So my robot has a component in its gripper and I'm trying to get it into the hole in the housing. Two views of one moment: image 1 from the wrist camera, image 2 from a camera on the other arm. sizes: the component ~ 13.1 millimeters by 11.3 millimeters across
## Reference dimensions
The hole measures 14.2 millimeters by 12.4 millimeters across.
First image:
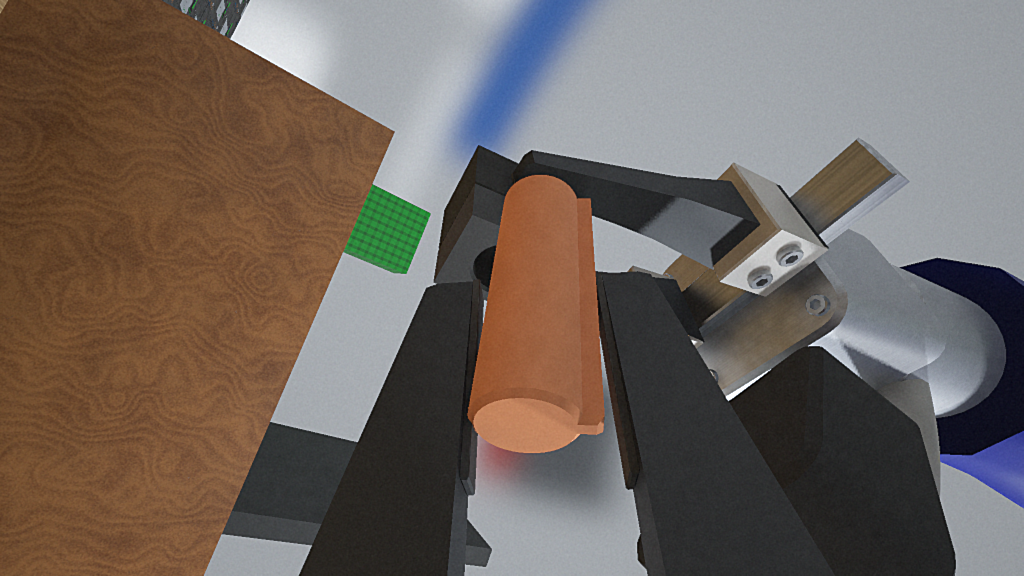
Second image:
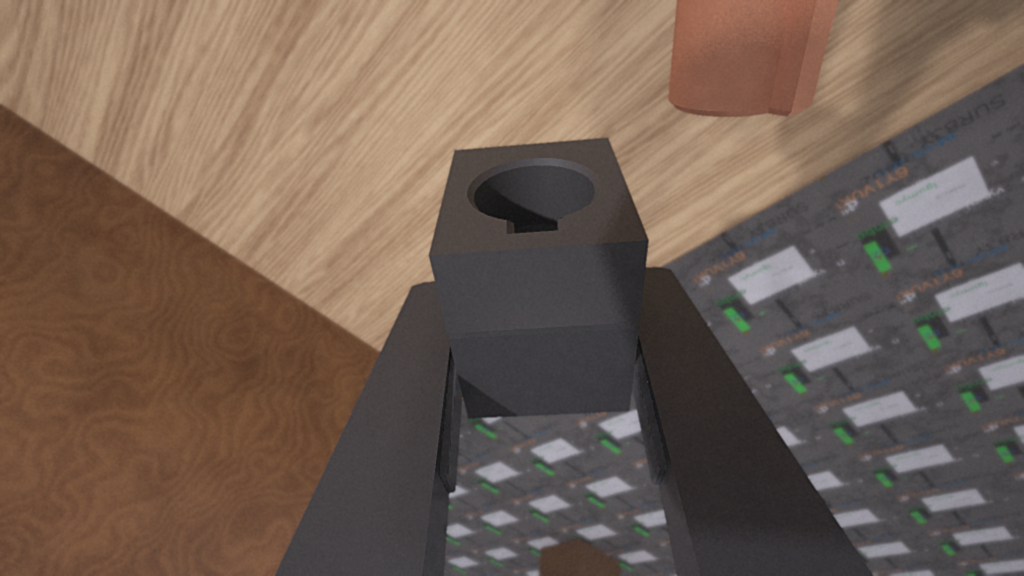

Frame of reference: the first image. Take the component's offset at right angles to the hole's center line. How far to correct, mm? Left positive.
6.4 mm
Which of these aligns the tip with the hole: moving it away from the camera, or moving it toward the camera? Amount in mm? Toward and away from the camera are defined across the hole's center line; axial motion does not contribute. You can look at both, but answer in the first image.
Away, 19.0 mm
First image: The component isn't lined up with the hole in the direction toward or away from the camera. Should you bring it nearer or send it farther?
Farther
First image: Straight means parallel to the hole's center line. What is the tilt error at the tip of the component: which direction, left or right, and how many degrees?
Right, 5°
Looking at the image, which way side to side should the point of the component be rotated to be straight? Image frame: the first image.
Left
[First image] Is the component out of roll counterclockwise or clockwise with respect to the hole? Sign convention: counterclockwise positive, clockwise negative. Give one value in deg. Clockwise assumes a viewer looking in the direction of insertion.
32
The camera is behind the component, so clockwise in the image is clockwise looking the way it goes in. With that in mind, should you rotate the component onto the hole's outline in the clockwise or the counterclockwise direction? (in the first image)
Rotate it in the clockwise direction.
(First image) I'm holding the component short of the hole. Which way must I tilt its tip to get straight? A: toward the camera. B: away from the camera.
A
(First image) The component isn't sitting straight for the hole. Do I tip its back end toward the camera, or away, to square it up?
Away
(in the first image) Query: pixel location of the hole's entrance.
[505, 271]
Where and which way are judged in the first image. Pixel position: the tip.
[540, 205]
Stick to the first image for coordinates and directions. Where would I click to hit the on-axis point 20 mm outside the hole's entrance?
[505, 357]
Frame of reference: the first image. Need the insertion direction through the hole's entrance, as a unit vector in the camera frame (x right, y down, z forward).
[-0.01, -0.72, 0.69]
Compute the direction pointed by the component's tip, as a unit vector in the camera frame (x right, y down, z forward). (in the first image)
[0.08, -0.69, 0.72]
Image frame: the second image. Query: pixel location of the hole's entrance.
[533, 186]
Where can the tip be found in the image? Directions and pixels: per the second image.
[726, 104]
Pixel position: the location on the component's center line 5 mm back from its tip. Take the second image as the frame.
[735, 47]
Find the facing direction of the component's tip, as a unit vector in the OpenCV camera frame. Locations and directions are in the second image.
[0.09, 0.83, 0.55]
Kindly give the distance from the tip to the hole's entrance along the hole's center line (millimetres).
5.3 mm
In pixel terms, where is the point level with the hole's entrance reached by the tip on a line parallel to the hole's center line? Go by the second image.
[717, 154]
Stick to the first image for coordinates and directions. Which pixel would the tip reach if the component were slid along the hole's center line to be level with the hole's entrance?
[539, 185]
